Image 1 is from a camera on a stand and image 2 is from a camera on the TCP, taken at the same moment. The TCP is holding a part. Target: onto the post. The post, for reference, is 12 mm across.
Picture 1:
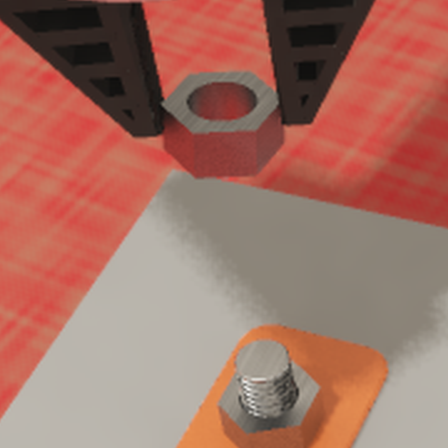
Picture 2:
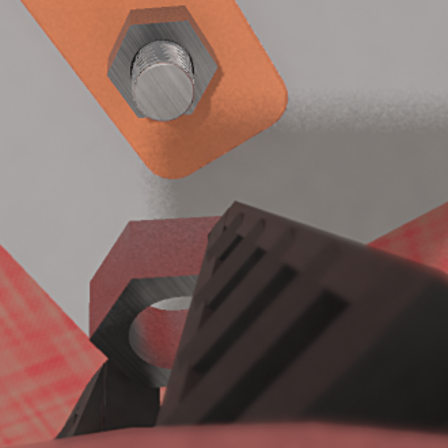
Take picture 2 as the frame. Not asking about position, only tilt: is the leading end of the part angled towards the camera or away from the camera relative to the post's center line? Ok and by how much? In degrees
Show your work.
If it were straight, the part would be seen about 35° from end-on
It's seen about 44° from end-on
Its rear end leans 44 - 35 = 9° away from the camera, so its leading end points towards the camera
Final answer: Towards, 9 degrees
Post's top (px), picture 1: (261, 358)
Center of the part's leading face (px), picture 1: (224, 147)
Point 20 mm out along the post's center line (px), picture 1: (248, 292)
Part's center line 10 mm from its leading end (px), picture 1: (222, 102)
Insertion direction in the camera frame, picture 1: [0.10, 0.71, 0.70]
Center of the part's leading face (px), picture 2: (176, 275)
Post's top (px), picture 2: (164, 93)
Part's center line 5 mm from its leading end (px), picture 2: (179, 303)
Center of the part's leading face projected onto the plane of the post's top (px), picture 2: (162, 96)
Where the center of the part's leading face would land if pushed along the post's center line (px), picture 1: (265, 358)
